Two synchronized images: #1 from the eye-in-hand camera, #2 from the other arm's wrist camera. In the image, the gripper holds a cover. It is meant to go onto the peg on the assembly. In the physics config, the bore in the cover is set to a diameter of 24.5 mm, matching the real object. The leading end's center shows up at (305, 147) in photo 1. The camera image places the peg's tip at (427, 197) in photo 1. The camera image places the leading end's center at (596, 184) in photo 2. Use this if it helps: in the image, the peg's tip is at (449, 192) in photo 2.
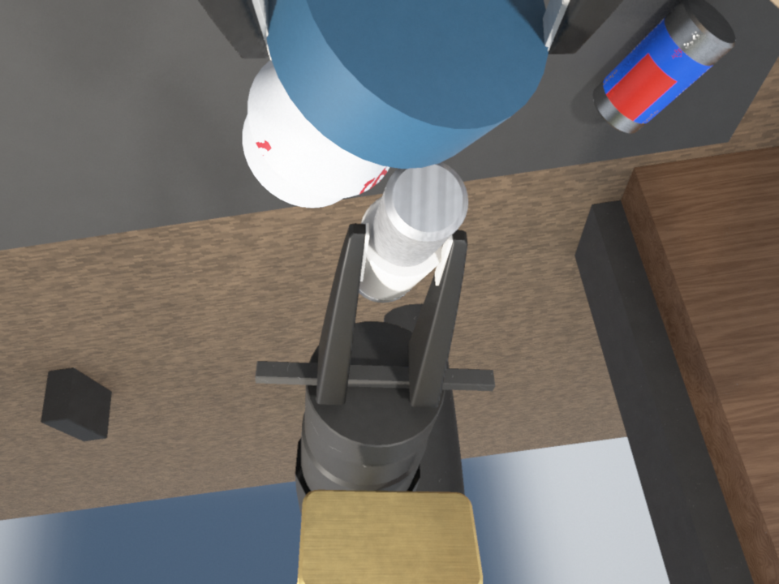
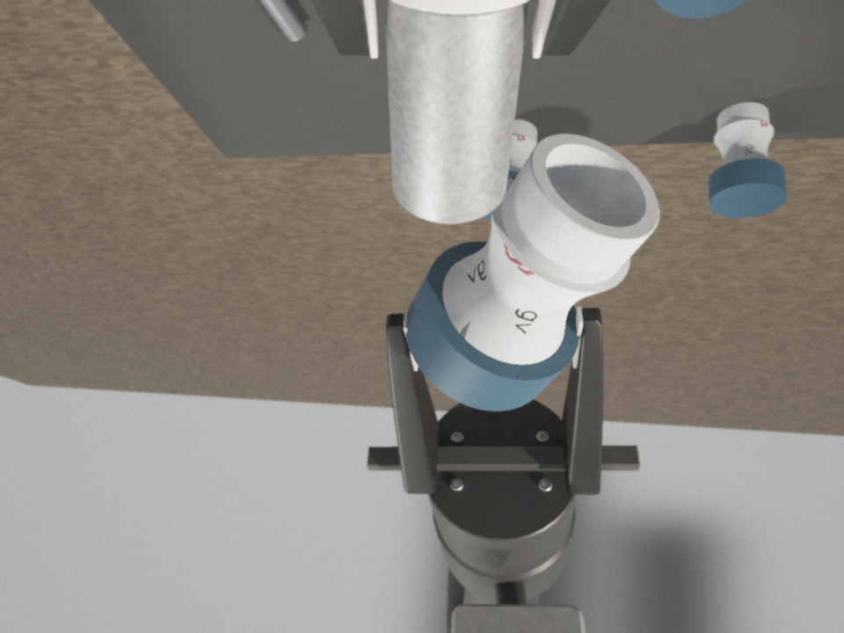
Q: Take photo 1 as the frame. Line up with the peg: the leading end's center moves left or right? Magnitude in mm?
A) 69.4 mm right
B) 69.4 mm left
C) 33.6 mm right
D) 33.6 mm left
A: C
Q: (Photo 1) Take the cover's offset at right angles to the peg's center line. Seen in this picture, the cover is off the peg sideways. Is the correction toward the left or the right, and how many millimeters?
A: Toward the right, 33.6 mm
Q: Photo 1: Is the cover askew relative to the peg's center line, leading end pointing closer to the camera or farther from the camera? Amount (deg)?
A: Closer, 8°
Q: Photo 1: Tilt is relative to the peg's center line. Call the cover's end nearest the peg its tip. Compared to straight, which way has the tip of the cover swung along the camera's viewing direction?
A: Toward the camera
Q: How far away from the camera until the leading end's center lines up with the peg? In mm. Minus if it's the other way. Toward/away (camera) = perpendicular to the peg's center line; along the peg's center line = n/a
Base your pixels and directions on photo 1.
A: -2.5
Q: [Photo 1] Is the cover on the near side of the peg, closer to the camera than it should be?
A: No
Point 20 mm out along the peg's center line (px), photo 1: (443, 173)
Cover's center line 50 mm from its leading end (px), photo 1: (393, 41)
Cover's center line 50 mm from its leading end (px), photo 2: (500, 312)
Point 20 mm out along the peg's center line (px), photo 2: (446, 261)
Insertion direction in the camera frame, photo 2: [0.00, -0.64, -0.77]
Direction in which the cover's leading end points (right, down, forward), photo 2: [0.33, -0.55, -0.77]
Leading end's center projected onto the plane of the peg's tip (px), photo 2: (601, 164)
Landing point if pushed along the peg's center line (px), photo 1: (305, 154)
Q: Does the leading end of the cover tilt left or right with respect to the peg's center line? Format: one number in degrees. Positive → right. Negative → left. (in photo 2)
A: 20
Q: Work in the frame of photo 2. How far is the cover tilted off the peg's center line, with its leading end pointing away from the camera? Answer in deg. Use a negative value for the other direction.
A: 0
